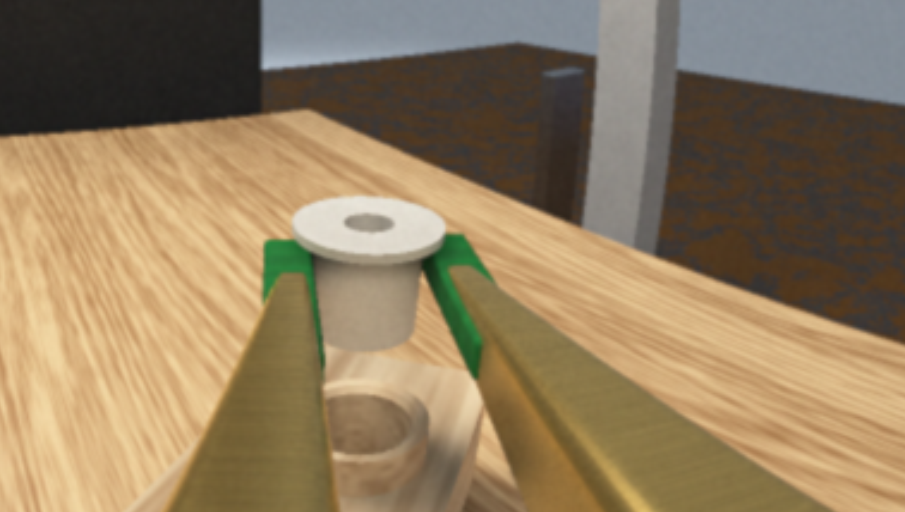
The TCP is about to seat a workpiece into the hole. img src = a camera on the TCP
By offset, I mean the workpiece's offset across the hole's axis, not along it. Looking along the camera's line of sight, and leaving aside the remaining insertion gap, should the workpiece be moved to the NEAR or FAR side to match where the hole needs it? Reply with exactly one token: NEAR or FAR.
NEAR
